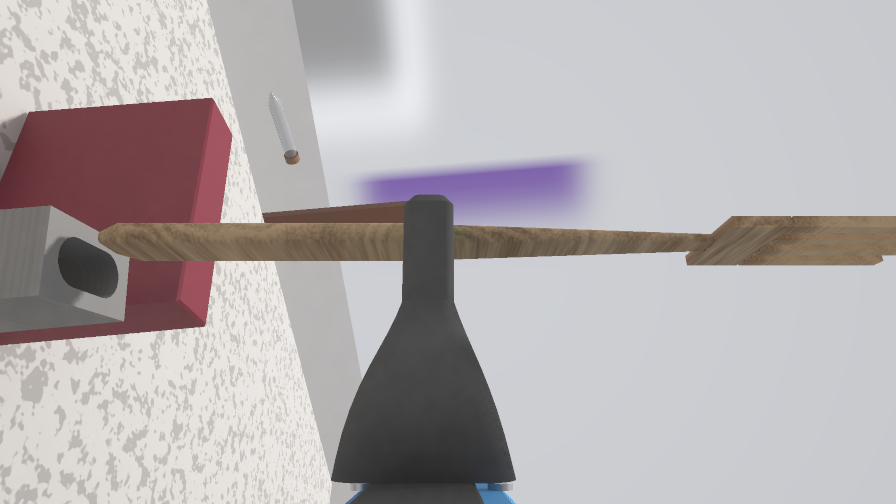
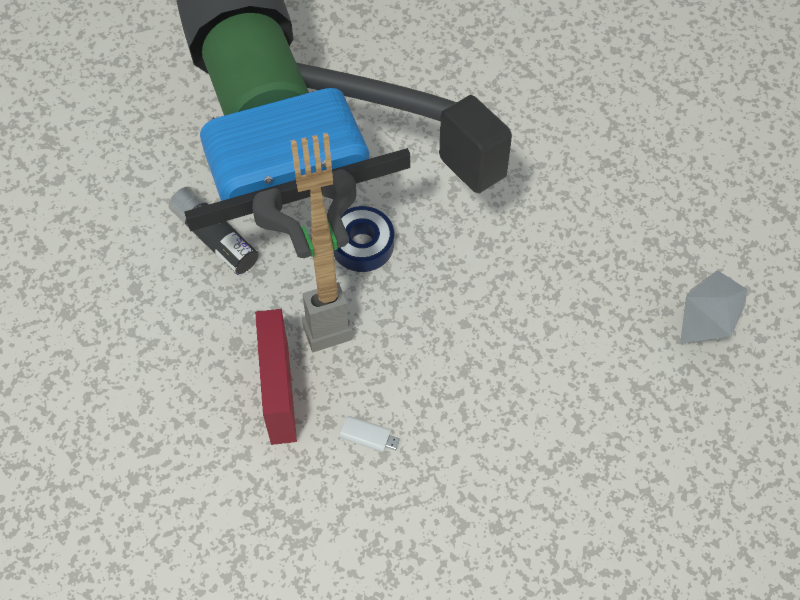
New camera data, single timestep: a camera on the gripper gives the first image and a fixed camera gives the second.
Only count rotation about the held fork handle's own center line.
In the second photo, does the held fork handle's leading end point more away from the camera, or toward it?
Away
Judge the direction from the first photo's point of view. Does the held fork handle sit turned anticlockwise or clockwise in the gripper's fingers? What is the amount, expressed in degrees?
4.3° clockwise
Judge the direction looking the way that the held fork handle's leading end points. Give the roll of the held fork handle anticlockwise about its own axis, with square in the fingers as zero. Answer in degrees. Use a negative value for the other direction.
-4.3
